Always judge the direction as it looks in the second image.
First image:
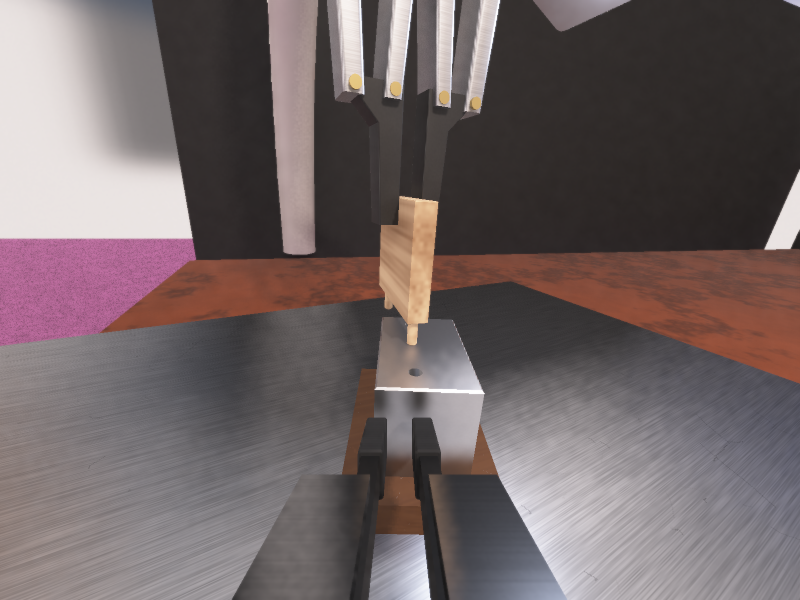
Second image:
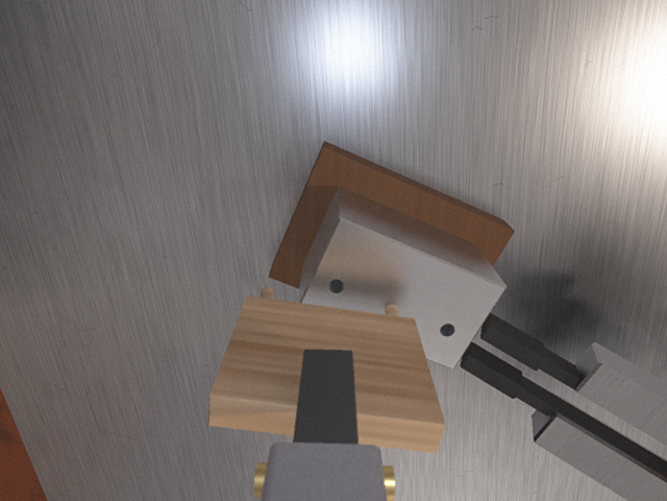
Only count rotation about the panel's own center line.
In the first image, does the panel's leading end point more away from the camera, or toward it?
Away
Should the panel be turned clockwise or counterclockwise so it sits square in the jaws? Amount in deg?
Counterclockwise, 7 degrees
